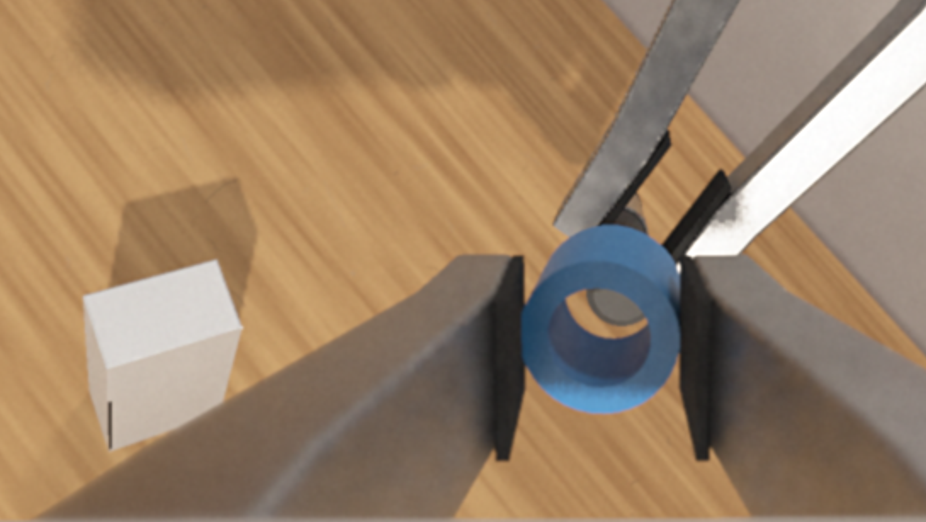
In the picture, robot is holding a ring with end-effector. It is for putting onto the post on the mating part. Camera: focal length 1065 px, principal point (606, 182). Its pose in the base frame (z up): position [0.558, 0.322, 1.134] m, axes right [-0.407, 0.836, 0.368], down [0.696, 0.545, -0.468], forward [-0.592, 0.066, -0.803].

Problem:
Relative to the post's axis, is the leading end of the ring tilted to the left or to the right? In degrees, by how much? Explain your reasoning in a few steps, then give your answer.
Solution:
Leading end at (611, 294)
20 mm back along its center line: (598, 338)
If it were straight, that would be at (612, 324)
The difference has a component of 14.1 px to the left
At about 6.92 px/mm, that's 14.1 / 6.92 = 2.0 mm
Its rear end leans asin(2.0 / 20) = 6° that way, so its leading end points to the right
Answer: Right, 6°
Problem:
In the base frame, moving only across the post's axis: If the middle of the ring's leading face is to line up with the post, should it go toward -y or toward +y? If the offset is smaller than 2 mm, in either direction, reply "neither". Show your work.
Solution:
Move to the right ≈ 2.3 mm, along [-0.41, 0.84, 0.37]
Move toward the bottom of the picture ≈ 7.1 mm, along [0.62, 0.55, -0.56]
y: 2.3 × 0.84 + 7.1 × 0.55 = 5.8 mm
Answer: +y
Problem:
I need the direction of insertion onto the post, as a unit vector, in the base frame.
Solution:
[-0.66, 0.00, -0.75]
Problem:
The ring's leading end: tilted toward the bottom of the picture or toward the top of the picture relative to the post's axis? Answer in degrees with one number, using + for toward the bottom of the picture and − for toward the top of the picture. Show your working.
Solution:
Leading end at (611, 294)
20 mm back along its center line: (598, 338)
If it were straight, that would be at (612, 324)
The difference has a component of 14.5 px toward the bottom of the picture
At about 6.77 px/mm, that's 14.5 / 6.77 = 2.1 mm
Its rear end leans asin(2.1 / 20) = 6° that way, so its leading end points toward the top of the picture
Answer: -6
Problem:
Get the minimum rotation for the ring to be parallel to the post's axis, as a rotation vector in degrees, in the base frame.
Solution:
[-1, -8, 1]
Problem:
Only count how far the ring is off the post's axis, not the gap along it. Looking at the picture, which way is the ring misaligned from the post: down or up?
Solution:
Up
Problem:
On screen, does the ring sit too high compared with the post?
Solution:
Yes
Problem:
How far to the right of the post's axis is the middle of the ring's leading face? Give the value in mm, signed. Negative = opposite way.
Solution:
-2.3
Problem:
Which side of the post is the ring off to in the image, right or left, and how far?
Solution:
Left, 2.3 mm
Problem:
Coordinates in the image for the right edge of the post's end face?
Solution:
(650, 292)
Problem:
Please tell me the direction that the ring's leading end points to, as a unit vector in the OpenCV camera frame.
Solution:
[0.10, -0.22, 0.97]
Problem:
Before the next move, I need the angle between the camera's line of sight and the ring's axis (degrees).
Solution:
19°
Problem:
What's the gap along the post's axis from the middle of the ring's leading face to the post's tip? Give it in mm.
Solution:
Hard to tell from nearly end-on: roughly 27 to 49 mm. A side view would settle it.
